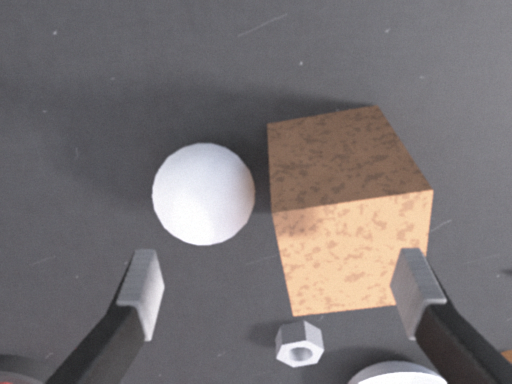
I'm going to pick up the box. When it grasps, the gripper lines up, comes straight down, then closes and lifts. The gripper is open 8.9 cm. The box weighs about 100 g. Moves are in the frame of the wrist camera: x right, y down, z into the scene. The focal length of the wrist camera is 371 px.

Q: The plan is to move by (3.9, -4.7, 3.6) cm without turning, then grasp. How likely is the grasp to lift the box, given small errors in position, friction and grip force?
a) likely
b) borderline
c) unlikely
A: a

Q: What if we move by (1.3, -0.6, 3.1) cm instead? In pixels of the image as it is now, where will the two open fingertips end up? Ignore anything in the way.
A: (206, 241) and (398, 240)

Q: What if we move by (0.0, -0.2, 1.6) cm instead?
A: (170, 257) and (379, 255)

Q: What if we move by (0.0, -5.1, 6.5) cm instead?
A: (190, 153) and (350, 151)
